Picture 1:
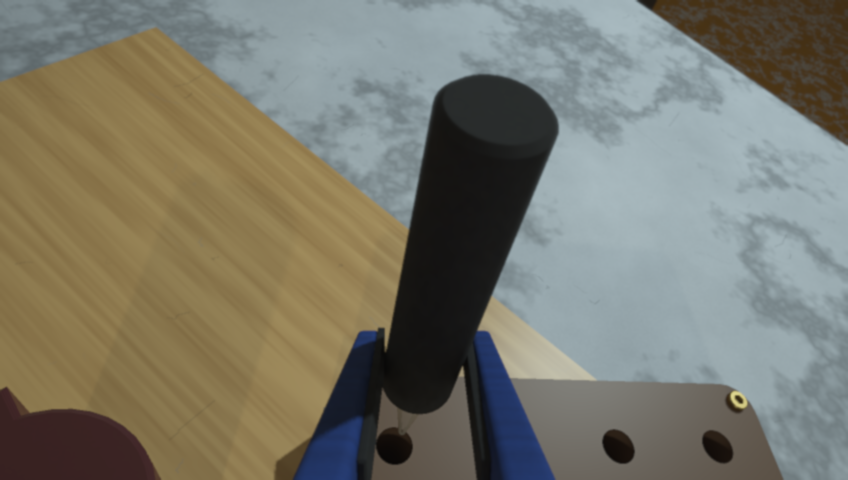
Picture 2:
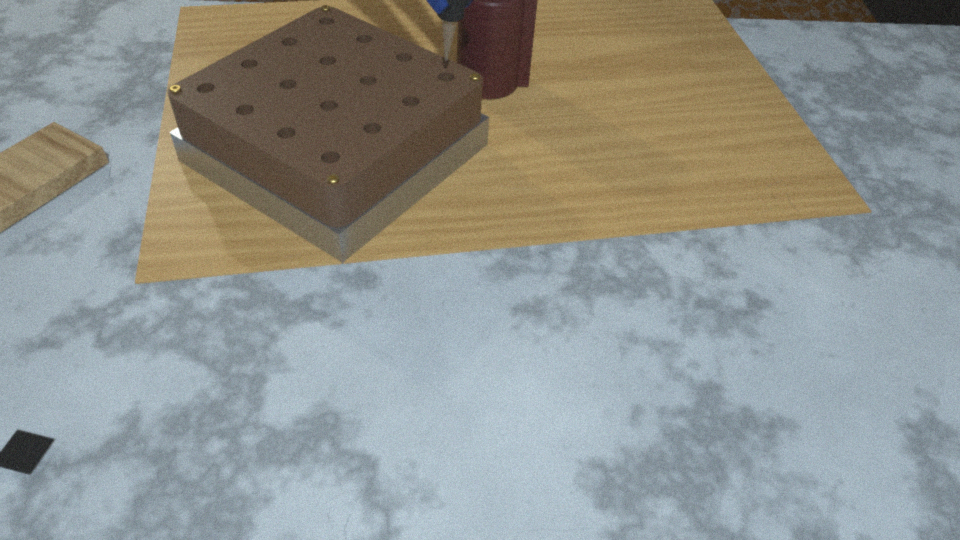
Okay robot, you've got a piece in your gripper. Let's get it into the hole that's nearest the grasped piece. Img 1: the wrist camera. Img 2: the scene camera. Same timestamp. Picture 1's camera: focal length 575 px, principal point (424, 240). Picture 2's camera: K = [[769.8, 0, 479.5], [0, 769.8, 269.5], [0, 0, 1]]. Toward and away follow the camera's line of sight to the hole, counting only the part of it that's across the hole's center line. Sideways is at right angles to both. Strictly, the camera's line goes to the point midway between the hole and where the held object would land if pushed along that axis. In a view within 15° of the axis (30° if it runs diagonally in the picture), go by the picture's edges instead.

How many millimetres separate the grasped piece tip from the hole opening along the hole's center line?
10.6 mm
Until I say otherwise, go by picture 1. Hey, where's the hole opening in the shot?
(394, 445)
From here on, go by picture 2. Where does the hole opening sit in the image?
(445, 76)
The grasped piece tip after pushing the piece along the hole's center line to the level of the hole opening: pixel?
(445, 76)
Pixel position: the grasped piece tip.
(446, 59)
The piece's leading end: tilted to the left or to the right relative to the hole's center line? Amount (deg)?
left, 4°
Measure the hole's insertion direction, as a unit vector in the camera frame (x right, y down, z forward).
[-0.04, 0.68, 0.73]
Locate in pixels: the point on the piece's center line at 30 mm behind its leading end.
(450, 8)
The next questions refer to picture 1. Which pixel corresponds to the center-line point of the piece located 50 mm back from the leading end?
(436, 315)
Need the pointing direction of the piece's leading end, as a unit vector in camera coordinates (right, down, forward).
[-0.14, 0.63, 0.76]
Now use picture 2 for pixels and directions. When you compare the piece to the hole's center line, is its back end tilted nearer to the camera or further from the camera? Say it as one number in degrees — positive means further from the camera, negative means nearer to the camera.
1
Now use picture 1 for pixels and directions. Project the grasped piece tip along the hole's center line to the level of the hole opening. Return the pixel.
(394, 446)
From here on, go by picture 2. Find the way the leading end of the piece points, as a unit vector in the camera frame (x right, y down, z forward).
[-0.11, 0.69, 0.71]
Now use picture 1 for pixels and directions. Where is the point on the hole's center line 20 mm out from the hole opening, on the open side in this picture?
(409, 416)
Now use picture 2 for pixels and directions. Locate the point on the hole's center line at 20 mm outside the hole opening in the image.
(446, 44)
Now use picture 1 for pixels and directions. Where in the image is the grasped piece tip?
(402, 431)
